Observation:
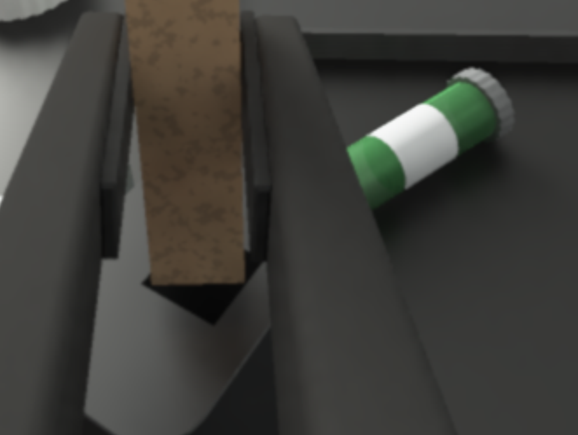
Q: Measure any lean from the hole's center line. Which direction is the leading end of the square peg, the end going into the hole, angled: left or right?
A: left
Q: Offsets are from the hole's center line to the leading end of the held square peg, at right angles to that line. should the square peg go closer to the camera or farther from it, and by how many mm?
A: closer to the camera, 1 mm
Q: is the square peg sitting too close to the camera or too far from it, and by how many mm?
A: too far from the camera, 1 mm
